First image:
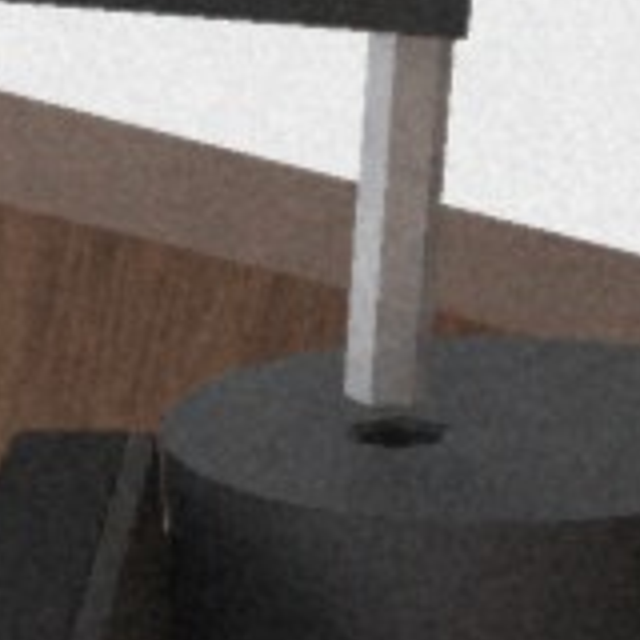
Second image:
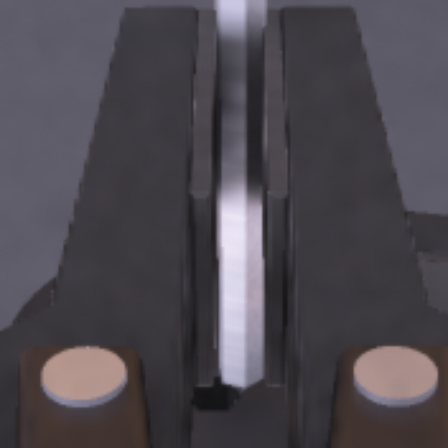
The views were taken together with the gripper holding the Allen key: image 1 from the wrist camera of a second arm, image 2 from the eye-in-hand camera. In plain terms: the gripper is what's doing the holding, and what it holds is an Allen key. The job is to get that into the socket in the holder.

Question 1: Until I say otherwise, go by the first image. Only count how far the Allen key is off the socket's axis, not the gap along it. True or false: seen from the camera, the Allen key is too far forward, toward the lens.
True
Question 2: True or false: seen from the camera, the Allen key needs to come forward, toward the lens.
False
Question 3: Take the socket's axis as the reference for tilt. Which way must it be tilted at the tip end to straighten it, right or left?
right
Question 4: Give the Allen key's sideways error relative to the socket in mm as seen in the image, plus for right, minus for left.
-0.7 mm
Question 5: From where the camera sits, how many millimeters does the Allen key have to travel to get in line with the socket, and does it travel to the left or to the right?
0.7 mm, to the right
